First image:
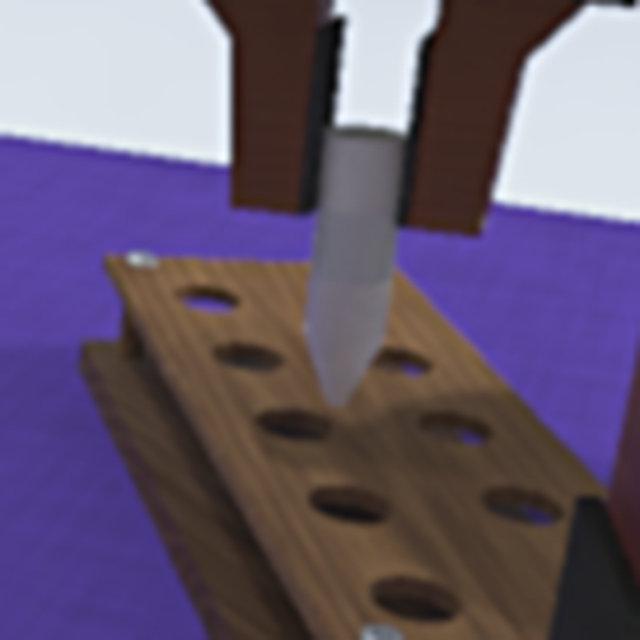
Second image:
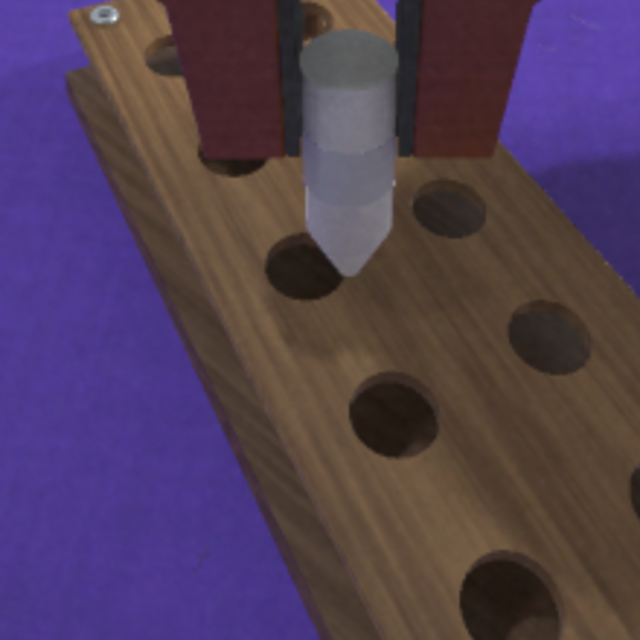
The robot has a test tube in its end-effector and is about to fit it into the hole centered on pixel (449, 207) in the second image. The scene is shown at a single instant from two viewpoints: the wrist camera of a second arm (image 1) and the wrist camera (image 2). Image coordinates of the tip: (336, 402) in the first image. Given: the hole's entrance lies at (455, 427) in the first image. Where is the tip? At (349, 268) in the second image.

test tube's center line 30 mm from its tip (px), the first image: (361, 188)
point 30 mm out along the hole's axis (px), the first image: (502, 232)
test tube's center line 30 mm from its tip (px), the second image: (349, 106)
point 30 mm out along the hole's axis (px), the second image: (482, 66)
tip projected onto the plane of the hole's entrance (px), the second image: (345, 296)
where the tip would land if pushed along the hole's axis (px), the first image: (327, 446)
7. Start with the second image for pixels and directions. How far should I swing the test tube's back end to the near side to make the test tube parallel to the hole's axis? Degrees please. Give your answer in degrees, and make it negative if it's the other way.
1
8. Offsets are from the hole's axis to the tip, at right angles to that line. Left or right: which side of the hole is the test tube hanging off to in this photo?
left
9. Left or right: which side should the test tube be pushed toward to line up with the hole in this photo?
right
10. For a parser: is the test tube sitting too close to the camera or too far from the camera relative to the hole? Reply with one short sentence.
It is too close to the camera.
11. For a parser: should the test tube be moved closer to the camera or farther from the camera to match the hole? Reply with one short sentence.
It should be moved farther from the camera.
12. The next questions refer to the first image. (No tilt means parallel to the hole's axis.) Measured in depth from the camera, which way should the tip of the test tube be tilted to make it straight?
Away from the camera
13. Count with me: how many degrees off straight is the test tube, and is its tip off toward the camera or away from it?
3 degrees, toward the camera.
